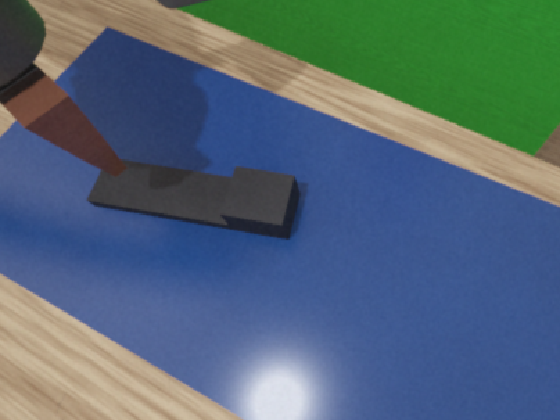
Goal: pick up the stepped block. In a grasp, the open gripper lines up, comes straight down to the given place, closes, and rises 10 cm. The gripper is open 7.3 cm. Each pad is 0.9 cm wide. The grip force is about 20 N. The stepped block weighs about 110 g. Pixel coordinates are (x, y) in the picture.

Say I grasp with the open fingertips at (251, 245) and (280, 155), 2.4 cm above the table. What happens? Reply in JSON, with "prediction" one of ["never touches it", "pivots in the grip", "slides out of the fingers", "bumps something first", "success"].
{"prediction": "success"}
